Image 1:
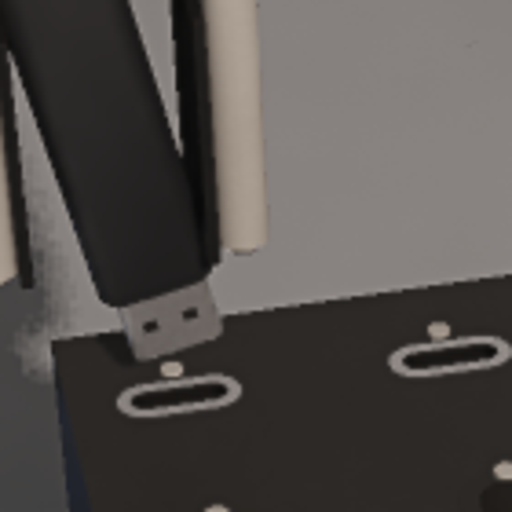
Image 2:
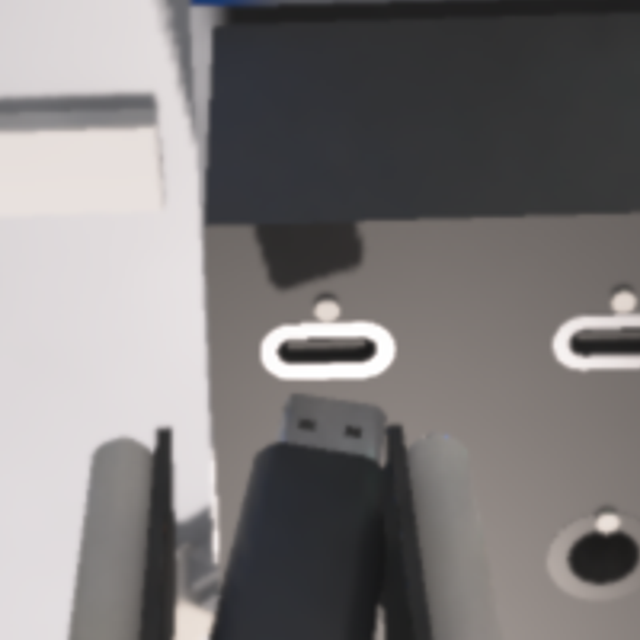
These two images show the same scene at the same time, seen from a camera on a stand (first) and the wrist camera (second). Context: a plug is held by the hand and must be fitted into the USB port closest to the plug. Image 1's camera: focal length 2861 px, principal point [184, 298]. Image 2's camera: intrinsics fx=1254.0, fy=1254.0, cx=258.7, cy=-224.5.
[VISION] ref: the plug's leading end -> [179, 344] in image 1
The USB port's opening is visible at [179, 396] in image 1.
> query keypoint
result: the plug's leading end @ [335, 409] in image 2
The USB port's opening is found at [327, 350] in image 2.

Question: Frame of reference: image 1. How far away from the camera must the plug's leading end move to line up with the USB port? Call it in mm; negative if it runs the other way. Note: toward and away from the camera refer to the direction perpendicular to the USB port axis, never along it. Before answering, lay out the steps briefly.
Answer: Image 1: tip at [179, 344], USB port at [179, 396]
Image 2: tip at [335, 409], USB port at [327, 350]
Let g be the gap along the axis, d the offset away from image 1's camera, and s the offset to the right in image 1
s ≈ 0.4 mm
In image 1 it looks 4.6 mm out along the axis: 0.84 g + 0.54 d = 4.6
In image 2 it looks 4.4 mm out along the axis: 0.67 g - 0.73 d + 0.14 s = 4.4
Solving: g = 5.9 mm, d = -0.6 mm
Final answer: 0.6

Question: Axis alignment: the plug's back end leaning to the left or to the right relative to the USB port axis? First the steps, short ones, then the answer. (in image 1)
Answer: Tip at [179, 344]
30 mm back along its center line: [78, 52]
If it were straight, that would be at [154, 36]
The difference has a component of 76.4 px to the left
At about 12.03 px/mm, that's 76.4 / 12.03 = 6.4 mm
Its back end leans asin(6.4 / 30) = 12° that way, so its tip points to the right
Final answer: Left

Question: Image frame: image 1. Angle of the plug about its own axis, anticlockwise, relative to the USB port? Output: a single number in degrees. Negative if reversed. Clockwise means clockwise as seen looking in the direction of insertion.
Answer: -1

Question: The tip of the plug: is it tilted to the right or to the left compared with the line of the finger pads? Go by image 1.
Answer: Right
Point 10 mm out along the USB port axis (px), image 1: [171, 300]
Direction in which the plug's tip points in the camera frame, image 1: [0.28, 0.82, 0.51]
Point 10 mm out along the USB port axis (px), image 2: [335, 445]
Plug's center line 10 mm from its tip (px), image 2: [316, 512]
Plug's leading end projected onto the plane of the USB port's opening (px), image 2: [330, 356]
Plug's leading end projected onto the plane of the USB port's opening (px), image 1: [183, 399]
